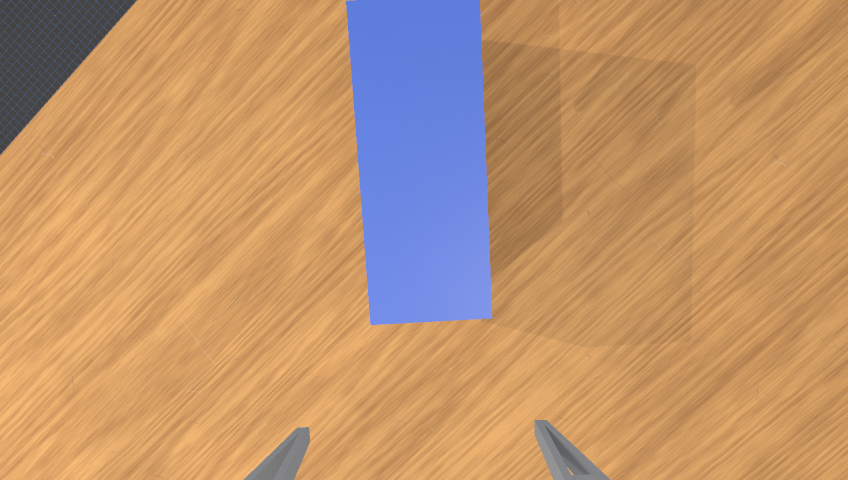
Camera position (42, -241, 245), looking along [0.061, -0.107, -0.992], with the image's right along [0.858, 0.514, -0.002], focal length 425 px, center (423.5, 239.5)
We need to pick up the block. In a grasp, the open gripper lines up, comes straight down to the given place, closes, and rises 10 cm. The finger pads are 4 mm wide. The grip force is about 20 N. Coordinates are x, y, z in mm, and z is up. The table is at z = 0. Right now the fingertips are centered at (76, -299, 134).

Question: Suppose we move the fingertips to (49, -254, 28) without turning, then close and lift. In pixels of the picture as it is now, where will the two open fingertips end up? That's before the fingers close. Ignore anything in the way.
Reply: (362, 219) and (485, 215)

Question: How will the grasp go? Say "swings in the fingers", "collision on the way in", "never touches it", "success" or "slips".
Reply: success

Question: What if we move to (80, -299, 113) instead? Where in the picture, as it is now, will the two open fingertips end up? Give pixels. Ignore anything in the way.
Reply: (337, 403) and (528, 397)

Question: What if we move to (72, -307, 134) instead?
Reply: (284, 451) and (508, 444)

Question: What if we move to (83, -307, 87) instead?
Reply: (348, 389) and (509, 384)

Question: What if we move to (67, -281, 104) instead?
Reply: (335, 329) and (519, 323)
